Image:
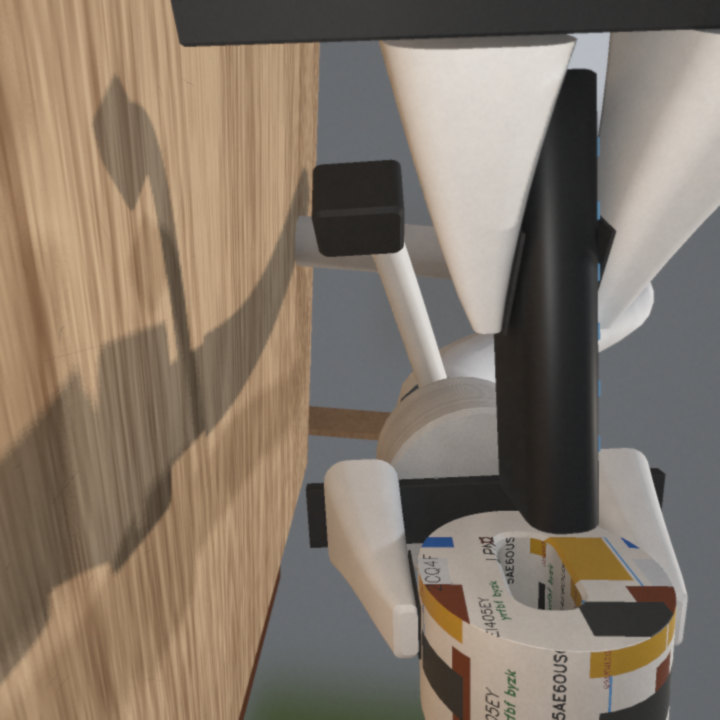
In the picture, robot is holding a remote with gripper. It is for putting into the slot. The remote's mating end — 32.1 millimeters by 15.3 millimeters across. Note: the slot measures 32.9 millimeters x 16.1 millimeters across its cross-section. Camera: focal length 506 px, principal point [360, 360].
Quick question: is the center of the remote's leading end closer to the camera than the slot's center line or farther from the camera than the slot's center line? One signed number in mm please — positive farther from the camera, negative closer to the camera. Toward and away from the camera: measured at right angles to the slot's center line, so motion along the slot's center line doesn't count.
-6.1
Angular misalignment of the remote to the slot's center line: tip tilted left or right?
right
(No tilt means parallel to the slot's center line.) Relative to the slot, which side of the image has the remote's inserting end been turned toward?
Right
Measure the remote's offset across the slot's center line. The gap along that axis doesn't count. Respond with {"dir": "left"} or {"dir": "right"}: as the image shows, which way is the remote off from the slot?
{"dir": "right"}
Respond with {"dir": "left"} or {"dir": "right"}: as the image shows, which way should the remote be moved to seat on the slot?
{"dir": "left"}
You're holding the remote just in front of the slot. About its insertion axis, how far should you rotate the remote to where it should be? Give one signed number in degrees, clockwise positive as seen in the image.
+5°
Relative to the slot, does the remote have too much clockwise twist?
No.
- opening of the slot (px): [534, 565]
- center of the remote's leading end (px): [544, 501]
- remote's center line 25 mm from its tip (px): [541, 398]
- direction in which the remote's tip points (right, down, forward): [0.08, 0.98, 0.16]
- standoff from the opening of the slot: 20.6 mm
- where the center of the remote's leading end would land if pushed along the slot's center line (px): [542, 580]
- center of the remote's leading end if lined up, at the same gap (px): [536, 489]
